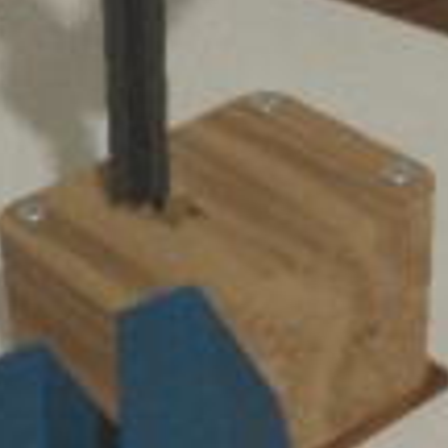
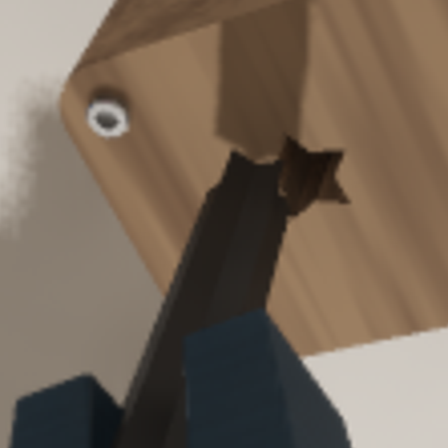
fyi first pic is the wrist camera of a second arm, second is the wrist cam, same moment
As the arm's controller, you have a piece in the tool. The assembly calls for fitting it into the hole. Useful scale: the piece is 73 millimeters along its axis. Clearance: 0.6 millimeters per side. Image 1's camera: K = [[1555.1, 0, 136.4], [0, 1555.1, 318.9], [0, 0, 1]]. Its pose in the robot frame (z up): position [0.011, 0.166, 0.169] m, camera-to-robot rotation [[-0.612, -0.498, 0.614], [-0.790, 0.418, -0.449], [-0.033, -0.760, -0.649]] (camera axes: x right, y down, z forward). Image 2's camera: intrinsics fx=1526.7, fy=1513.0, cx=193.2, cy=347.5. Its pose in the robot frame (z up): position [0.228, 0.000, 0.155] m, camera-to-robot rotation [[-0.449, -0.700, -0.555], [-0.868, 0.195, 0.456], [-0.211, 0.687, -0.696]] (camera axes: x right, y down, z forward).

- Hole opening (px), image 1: [173, 210]
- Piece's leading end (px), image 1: [139, 197]
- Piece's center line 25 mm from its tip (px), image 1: [133, 20]
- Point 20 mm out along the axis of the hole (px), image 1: [163, 86]
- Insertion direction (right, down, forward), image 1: [0.08, 0.79, 0.60]
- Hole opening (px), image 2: [304, 176]
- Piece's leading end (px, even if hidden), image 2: [252, 185]
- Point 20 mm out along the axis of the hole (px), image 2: [261, 299]
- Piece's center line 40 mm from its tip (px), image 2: [190, 375]
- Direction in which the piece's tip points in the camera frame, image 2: [0.15, -0.45, 0.88]
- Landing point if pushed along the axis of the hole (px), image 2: [259, 168]
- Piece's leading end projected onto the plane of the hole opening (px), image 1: [141, 215]

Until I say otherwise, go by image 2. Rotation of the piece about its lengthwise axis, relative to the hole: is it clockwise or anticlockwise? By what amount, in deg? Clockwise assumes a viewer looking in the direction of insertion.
Anticlockwise, 2°

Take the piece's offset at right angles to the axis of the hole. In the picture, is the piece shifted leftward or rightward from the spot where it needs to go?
It's shifted leftward.

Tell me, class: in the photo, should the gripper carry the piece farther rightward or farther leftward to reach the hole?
It should carry it farther rightward.

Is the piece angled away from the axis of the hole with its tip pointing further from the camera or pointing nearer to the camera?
Further

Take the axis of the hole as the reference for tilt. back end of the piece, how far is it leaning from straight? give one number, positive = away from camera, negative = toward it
-15°

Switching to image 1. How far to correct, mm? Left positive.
-4.5 mm

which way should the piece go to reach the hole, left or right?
right
